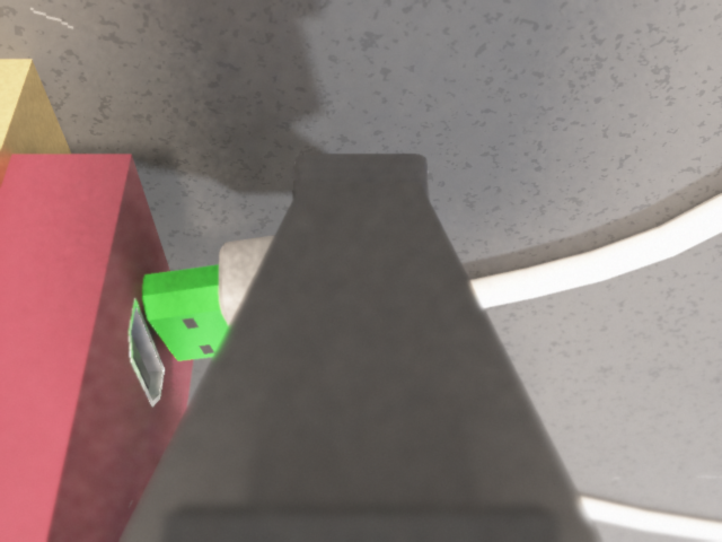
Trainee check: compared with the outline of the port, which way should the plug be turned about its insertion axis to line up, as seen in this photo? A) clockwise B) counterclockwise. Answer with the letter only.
A
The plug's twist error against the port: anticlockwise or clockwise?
The twist error is anticlockwise.
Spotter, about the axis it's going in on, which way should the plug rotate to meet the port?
Clockwise
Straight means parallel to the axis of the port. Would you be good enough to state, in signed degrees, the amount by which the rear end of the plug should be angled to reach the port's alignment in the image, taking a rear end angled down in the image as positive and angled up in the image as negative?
+8°
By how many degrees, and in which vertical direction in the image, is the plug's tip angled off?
8° down
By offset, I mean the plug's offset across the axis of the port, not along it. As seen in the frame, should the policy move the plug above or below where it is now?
Below
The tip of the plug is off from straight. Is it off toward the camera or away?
away
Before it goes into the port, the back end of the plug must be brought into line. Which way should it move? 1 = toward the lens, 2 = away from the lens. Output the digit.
2
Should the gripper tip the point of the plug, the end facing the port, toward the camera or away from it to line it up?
Toward the camera
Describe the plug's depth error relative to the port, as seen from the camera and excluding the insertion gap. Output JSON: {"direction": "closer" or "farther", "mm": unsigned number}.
{"direction": "farther", "mm": 2.4}
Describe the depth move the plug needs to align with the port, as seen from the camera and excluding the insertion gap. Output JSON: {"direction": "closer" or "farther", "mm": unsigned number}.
{"direction": "closer", "mm": 2.4}
